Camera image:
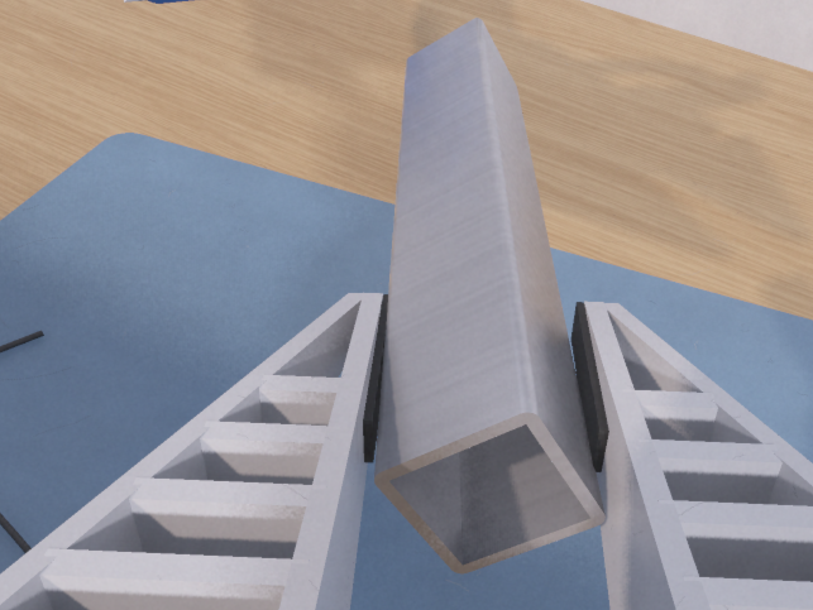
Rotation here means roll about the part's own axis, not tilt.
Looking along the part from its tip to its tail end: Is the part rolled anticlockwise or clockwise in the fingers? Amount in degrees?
clockwise, 31°

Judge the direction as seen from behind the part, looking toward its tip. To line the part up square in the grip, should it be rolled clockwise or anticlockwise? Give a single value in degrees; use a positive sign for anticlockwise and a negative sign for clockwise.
-31

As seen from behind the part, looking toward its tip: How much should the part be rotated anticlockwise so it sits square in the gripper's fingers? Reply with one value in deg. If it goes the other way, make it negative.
-31
